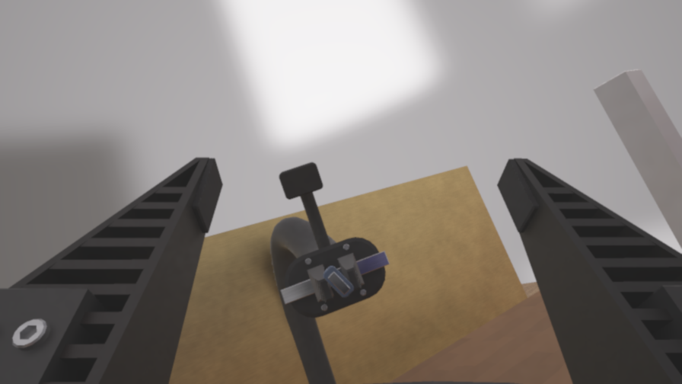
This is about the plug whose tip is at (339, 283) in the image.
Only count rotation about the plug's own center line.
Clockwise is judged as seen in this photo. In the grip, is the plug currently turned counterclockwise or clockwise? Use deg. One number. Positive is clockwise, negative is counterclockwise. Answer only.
-25
